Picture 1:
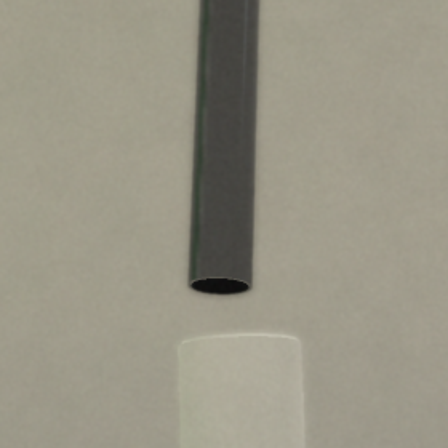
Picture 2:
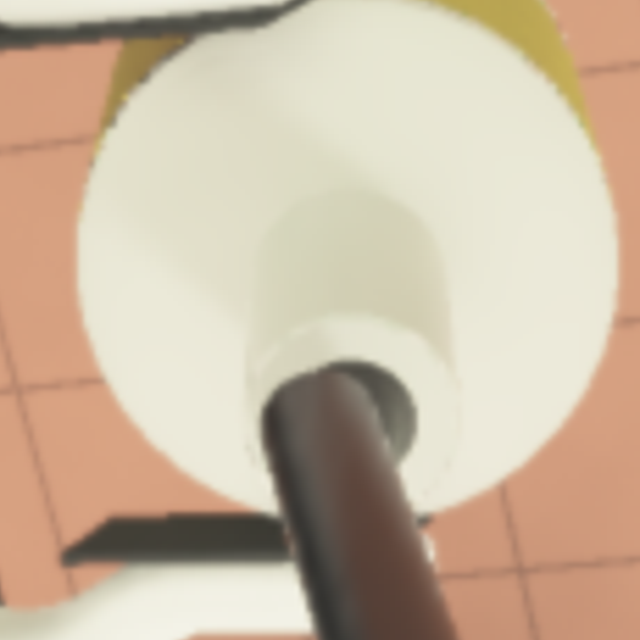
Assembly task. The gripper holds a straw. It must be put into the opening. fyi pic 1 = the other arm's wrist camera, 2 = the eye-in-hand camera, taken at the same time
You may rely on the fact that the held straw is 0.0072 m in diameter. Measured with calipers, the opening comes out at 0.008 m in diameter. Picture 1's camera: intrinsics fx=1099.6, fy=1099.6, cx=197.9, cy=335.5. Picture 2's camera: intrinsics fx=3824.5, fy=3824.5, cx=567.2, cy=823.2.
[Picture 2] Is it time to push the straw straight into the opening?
No. Tilt the straw's back end 6° left and 2° toward the camera, pivoting on its leading end. Move the straw 2.0 mm right and 1.5 mm away from the camera. Then guide it straight in.
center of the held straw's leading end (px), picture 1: [219, 286]
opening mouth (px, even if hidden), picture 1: [239, 341]
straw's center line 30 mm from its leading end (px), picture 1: [228, 34]
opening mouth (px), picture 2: [351, 422]
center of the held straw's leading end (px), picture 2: [318, 427]
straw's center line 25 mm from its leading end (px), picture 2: [369, 585]
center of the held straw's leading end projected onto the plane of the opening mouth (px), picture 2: [319, 398]
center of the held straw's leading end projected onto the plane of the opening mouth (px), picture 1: [221, 339]
